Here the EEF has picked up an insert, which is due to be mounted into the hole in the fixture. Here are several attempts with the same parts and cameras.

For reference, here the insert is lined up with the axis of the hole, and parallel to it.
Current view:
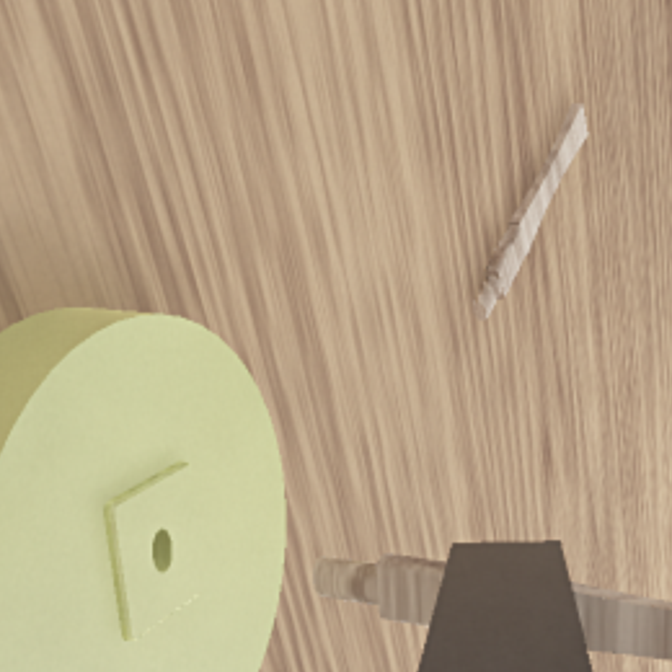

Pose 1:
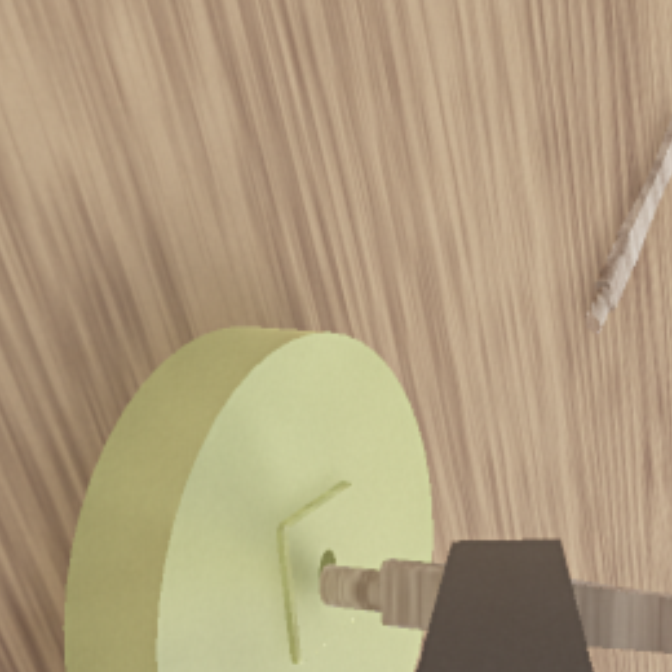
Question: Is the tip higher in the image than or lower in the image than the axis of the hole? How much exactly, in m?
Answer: 0.0016 m lower
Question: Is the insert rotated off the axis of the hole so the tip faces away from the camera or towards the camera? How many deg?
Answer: 4° away
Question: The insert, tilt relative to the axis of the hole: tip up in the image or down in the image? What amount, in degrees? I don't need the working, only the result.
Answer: 2° down
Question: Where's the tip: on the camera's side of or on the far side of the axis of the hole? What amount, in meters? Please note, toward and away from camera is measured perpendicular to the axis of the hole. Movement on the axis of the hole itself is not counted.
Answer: 0.0029 m to the camera's side

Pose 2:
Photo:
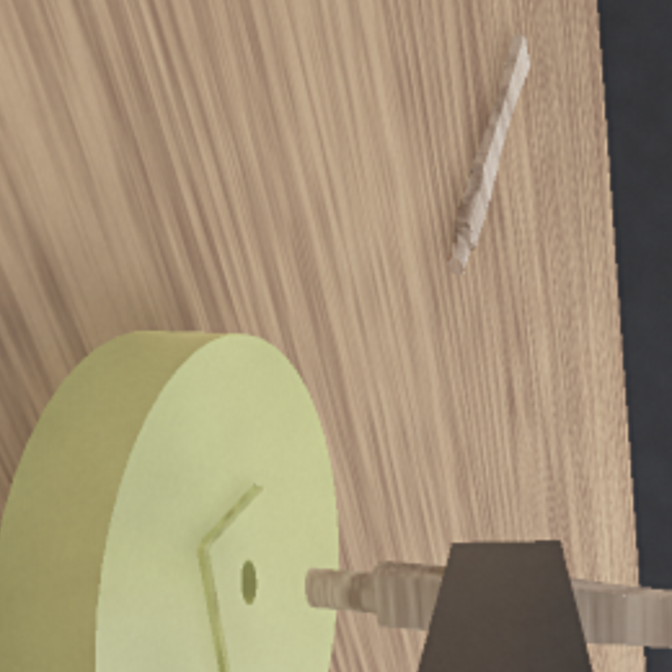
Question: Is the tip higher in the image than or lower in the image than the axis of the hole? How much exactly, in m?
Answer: 0.0000 m
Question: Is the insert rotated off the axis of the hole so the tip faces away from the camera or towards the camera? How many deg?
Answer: 0°
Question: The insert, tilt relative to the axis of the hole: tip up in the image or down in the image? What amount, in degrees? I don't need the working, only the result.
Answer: 0°
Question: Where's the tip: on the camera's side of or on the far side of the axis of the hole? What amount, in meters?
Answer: 0.0001 m to the camera's side

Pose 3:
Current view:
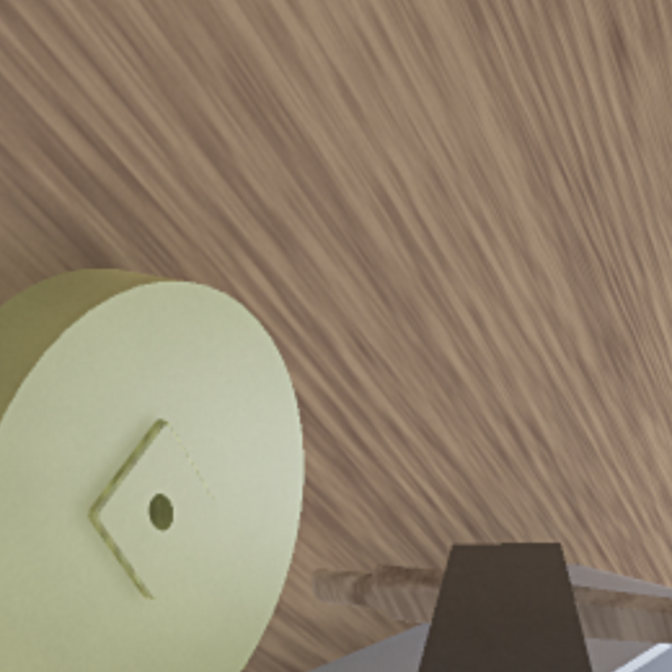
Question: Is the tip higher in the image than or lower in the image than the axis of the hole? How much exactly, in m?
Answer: 0.0034 m lower
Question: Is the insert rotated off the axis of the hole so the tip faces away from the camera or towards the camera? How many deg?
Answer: 2° towards
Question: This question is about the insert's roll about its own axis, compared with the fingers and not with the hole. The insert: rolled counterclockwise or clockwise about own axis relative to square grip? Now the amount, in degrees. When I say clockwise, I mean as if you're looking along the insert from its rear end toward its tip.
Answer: 30° counterclockwise
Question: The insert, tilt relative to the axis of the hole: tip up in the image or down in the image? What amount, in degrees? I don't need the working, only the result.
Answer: 9° down
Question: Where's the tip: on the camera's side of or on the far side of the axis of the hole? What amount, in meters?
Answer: 0.0019 m to the camera's side

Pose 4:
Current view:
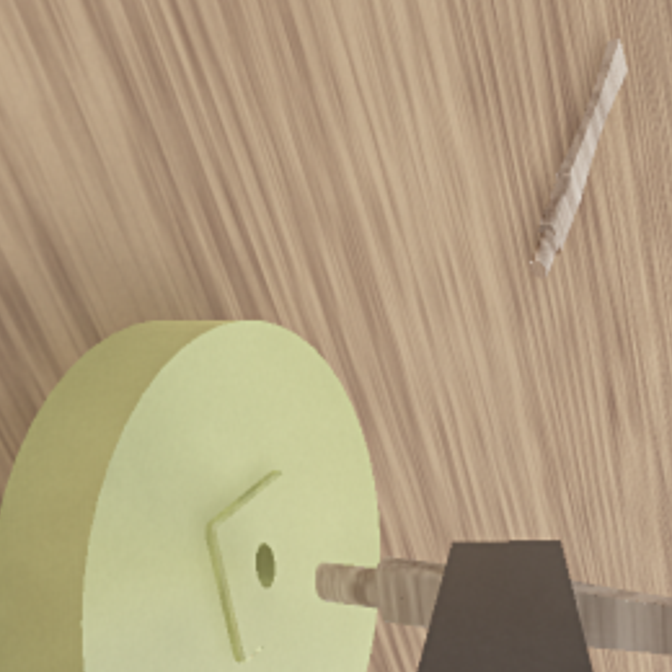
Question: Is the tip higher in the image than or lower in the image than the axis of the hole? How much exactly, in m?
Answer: 0.0013 m lower
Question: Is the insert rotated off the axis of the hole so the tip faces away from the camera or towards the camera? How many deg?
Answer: 1° away
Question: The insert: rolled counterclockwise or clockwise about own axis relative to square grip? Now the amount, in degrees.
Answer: 4° counterclockwise
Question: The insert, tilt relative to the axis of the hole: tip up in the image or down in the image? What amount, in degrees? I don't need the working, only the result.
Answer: 2° up
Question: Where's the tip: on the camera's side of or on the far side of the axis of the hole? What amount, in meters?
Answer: 0.0019 m to the far side

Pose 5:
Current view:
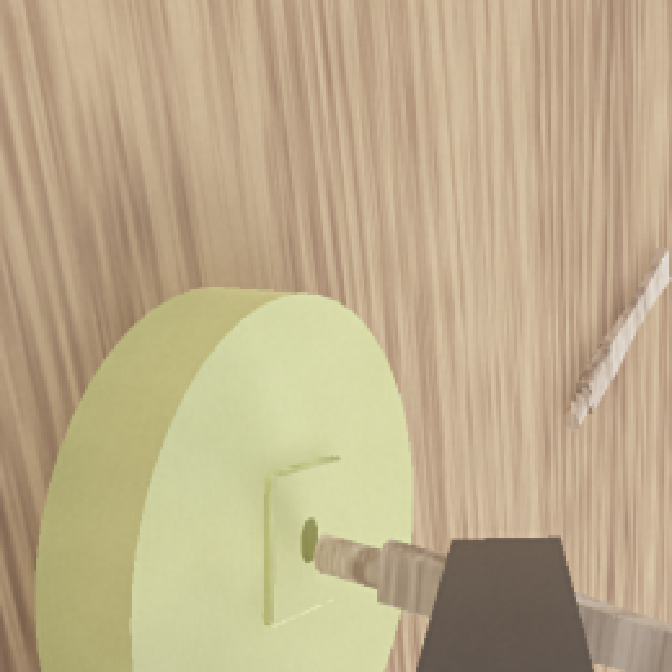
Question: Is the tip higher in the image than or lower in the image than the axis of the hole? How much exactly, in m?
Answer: 0.0012 m lower
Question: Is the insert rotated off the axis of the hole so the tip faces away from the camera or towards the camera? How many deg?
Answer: 2° towards
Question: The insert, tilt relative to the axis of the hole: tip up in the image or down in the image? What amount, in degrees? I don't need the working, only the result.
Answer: 7° up
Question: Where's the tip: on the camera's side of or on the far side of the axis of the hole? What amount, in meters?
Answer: 0.0017 m to the camera's side

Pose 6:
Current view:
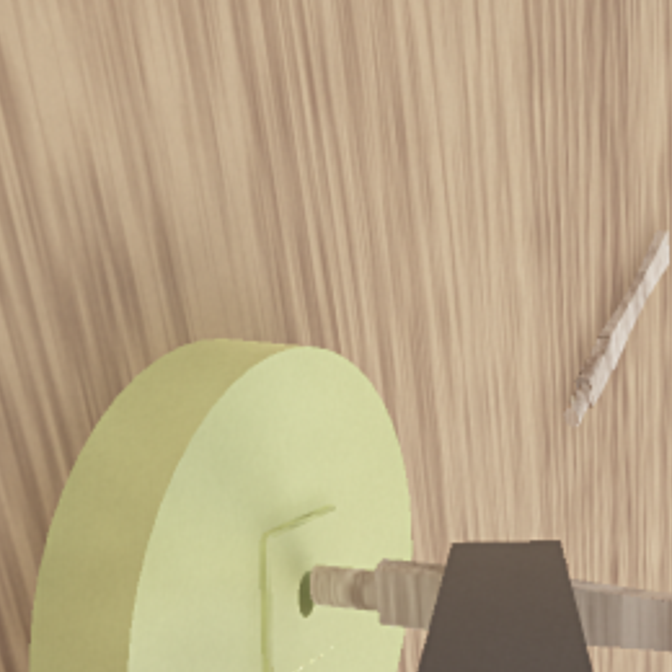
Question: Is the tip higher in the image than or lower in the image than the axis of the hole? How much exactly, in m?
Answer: 0.0012 m higher
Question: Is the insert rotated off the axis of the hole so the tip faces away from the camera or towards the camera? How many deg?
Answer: 2° towards
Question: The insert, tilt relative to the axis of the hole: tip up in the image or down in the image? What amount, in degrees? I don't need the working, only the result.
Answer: 3° down
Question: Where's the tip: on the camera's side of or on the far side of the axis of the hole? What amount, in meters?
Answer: 0.0005 m to the camera's side

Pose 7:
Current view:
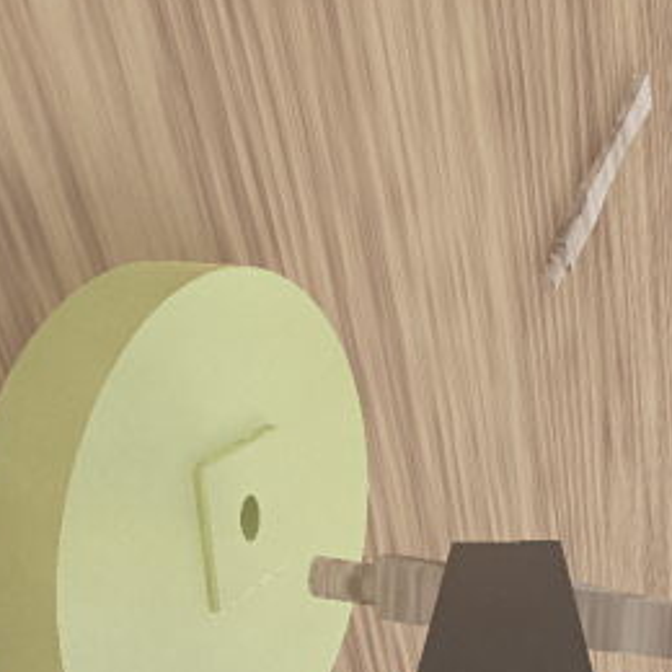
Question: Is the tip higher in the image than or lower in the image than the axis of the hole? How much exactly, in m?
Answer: 0.0054 m lower
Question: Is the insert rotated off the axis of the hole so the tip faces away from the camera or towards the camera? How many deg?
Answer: 5° towards
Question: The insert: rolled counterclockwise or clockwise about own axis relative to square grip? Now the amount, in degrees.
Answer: 7° clockwise
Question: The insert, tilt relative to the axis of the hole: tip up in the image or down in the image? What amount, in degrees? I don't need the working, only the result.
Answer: 1° down
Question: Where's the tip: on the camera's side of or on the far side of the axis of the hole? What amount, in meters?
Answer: 0.0027 m to the far side
